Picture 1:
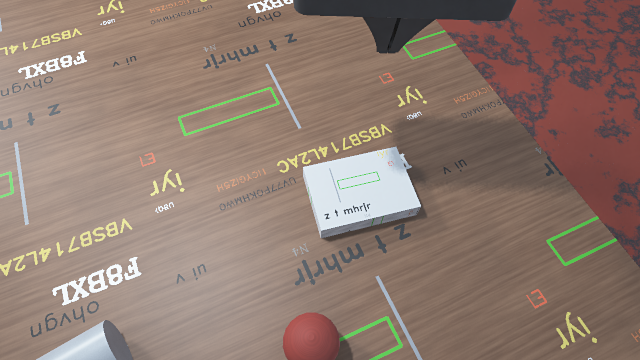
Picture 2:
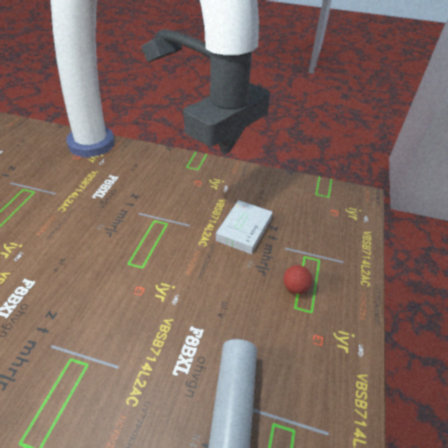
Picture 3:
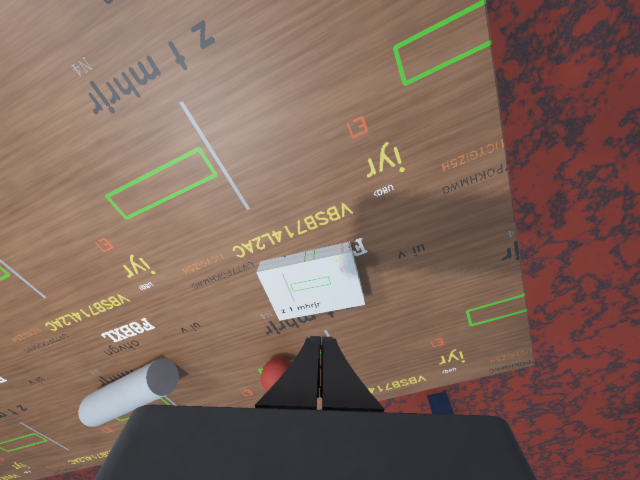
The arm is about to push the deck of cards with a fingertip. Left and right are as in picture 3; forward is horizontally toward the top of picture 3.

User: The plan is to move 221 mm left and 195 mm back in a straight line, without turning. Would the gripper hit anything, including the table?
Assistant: No.
